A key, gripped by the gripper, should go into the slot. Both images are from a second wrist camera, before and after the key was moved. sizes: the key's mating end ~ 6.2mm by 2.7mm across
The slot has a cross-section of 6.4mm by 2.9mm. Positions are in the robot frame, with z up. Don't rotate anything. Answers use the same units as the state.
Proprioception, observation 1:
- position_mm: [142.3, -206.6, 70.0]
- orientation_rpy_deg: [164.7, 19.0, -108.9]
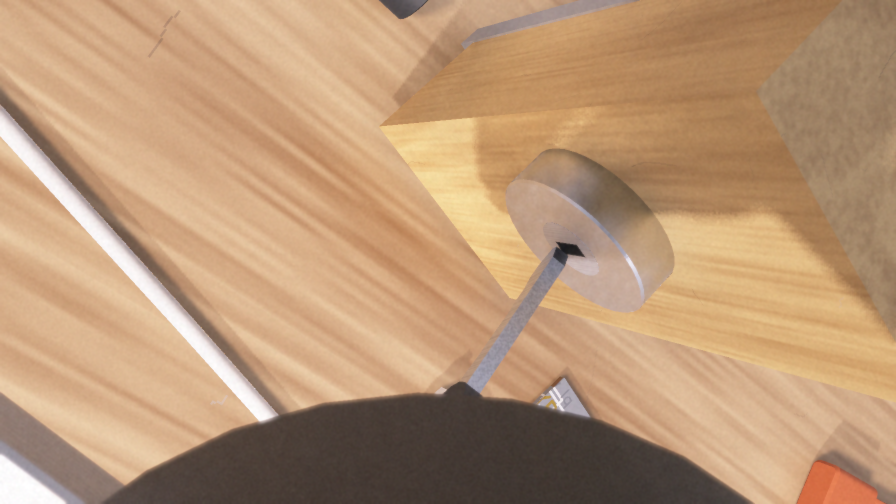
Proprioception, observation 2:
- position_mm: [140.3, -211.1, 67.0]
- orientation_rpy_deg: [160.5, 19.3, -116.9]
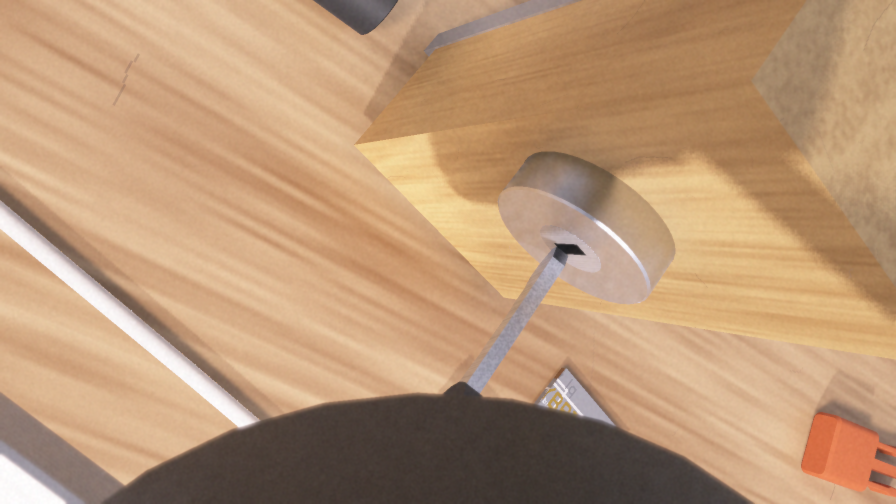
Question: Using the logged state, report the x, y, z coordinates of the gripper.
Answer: [140.3, -211.1, 67.0]
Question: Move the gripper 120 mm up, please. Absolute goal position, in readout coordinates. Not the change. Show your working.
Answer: Now at [140.3, -211.1, 67.0]
Move by [0.0, 0.0, 120.0]
x: 140.3 + 0.0 = 140.3
y: -211.1 + 0.0 = -211.1
z: 67.0 + 120.0 = 187.0
=> [140.3, -211.1, 187.0]
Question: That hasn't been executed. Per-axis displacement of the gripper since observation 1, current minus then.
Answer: [-2.0, -4.5, -3.0]
